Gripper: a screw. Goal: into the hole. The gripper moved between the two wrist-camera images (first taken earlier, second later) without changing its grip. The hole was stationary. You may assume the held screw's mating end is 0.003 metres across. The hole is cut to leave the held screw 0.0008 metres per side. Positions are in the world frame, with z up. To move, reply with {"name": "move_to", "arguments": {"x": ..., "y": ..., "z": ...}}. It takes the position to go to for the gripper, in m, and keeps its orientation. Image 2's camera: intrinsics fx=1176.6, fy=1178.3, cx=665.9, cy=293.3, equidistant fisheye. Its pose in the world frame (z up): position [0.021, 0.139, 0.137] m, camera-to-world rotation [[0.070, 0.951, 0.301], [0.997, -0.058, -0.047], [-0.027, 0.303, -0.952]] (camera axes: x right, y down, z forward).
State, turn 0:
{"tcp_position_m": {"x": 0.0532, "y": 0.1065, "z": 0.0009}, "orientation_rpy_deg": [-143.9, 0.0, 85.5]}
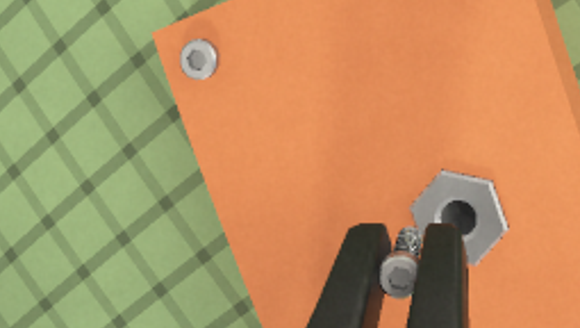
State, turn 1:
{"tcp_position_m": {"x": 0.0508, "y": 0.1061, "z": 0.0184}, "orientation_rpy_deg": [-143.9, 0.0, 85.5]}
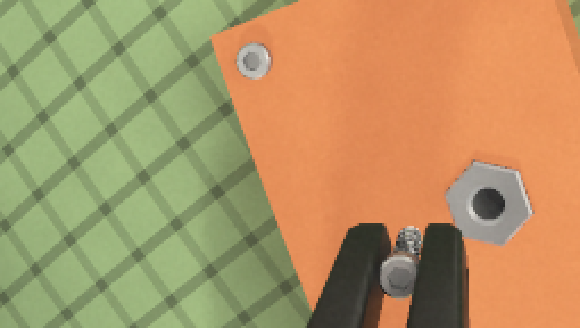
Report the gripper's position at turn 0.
{"x": 0.0532, "y": 0.1065, "z": 0.0009}
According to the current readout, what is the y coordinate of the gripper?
0.1061
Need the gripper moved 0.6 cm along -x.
{"name": "move_to", "arguments": {"x": 0.0448, "y": 0.1061, "z": 0.0184}}
